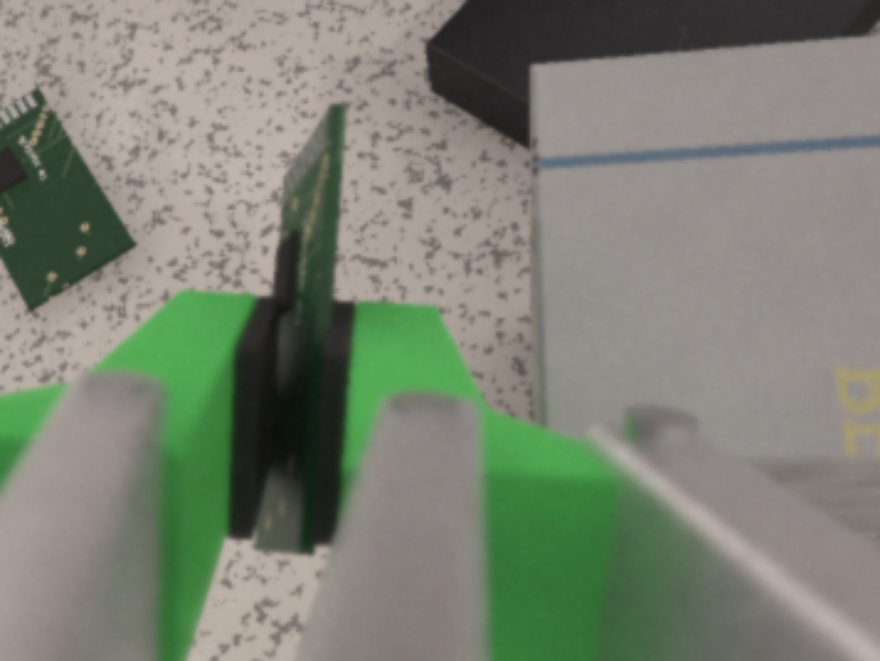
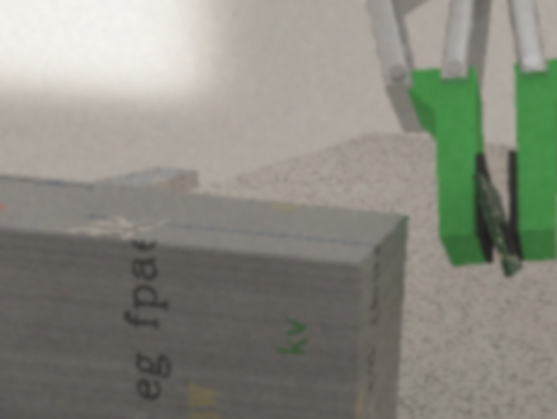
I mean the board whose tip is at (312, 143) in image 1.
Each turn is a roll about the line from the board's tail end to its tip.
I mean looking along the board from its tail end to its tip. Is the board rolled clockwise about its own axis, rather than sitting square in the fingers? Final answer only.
Yes
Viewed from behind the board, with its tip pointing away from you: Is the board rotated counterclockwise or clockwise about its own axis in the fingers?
Clockwise
